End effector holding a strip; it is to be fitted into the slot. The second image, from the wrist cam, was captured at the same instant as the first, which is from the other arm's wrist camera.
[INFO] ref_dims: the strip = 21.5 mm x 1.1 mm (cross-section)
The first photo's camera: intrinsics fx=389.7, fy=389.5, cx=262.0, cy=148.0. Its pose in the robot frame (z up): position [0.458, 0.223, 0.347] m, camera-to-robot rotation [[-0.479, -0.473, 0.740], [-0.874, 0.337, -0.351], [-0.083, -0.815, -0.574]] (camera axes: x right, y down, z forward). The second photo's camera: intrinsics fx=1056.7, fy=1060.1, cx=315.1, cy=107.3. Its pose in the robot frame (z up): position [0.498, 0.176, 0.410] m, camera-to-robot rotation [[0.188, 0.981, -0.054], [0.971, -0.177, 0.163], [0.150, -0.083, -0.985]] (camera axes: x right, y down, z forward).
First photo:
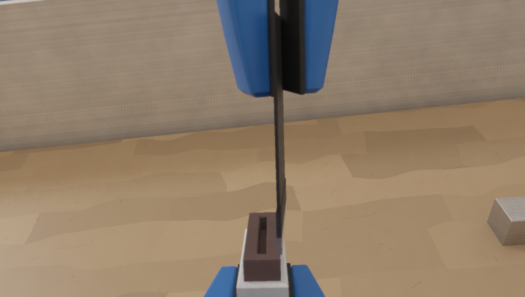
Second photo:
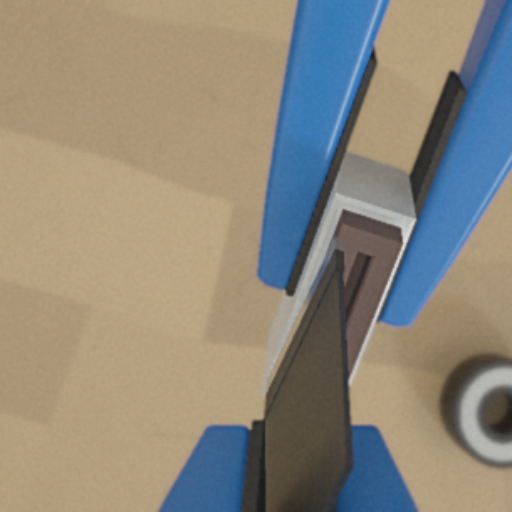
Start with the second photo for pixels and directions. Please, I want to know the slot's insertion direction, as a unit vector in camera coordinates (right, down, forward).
[0.03, -0.29, 0.96]
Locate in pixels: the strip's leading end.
(304, 311)
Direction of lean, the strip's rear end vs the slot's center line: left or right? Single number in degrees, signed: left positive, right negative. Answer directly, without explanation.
-1.1
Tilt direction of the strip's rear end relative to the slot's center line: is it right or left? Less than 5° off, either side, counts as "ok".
ok
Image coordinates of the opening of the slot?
(336, 329)
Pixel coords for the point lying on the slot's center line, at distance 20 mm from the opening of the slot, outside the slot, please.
(334, 419)
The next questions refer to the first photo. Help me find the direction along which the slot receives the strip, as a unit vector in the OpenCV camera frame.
[0.03, 0.98, 0.20]
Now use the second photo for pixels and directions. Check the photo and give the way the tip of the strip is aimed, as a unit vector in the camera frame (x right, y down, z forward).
[0.00, -0.24, 0.97]
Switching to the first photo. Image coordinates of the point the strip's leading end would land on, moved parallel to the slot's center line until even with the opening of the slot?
(282, 234)
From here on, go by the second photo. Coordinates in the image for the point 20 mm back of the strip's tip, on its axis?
(301, 389)
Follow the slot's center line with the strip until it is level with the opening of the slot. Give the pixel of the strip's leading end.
(304, 308)
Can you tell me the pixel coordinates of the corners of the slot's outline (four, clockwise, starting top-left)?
(357, 252), (372, 257), (315, 403), (301, 399)
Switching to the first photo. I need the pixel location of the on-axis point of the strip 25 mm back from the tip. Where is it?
(279, 131)
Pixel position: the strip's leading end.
(282, 231)
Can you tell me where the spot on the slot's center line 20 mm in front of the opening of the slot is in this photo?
(260, 154)
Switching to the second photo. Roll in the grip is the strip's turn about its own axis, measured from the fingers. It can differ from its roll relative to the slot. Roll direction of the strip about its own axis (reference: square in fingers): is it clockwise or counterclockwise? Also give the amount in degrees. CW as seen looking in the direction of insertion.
24.1° clockwise
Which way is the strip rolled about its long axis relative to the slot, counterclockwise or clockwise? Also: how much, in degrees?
5.1° clockwise
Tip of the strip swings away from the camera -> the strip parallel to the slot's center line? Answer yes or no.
no
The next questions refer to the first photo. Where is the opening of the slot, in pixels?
(262, 232)
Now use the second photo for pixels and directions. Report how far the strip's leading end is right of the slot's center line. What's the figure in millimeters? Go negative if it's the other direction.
-4.2
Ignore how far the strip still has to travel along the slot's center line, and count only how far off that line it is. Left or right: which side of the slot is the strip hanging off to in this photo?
left
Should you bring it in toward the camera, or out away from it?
Out away from it
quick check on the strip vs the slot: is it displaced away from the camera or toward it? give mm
toward the camera, 2.9 mm
